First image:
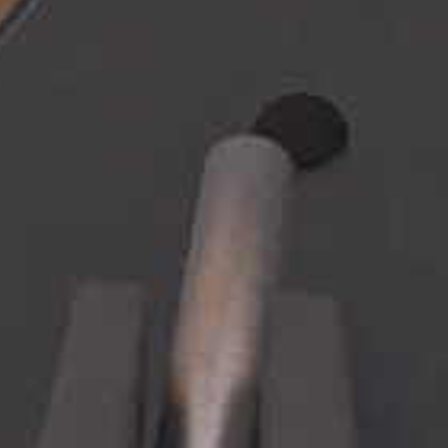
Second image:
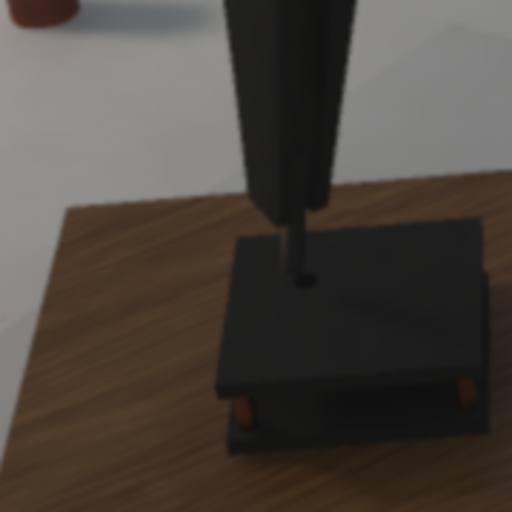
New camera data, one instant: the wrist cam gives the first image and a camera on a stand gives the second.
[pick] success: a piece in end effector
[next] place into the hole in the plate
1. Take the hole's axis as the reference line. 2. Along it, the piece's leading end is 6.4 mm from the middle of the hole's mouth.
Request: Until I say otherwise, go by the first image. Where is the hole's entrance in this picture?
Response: (300, 140)
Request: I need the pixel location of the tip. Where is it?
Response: (249, 173)
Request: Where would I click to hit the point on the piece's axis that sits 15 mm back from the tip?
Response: (228, 311)
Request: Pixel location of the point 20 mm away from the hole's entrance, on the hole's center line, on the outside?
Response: (302, 219)
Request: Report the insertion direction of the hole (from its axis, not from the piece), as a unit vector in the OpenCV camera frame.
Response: [0.06, -0.22, 0.97]
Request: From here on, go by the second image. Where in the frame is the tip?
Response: (293, 267)
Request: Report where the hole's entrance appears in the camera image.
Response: (306, 280)
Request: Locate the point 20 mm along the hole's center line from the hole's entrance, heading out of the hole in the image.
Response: (295, 216)
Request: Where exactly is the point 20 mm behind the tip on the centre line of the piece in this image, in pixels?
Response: (294, 218)
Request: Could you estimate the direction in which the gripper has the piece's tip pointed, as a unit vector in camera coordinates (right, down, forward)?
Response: [-0.11, 0.61, 0.78]
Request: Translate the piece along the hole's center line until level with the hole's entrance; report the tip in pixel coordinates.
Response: (296, 287)
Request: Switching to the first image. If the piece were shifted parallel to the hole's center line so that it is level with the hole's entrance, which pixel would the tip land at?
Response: (250, 149)
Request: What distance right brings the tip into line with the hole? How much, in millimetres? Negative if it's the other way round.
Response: 3
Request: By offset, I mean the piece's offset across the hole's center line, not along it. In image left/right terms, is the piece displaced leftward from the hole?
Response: Yes
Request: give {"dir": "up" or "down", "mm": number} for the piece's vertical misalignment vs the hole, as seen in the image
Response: {"dir": "down", "mm": 1}
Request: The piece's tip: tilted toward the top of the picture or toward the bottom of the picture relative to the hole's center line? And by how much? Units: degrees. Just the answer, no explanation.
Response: up, 20°
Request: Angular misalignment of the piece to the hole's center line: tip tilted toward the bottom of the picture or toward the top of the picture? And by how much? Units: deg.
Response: up, 20°
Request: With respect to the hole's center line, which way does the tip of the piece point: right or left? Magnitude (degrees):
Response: right, 4°
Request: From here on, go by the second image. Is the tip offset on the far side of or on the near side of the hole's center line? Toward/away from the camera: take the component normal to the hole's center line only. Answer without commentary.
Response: near side
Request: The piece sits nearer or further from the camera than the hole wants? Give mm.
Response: Nearer, 2 mm.
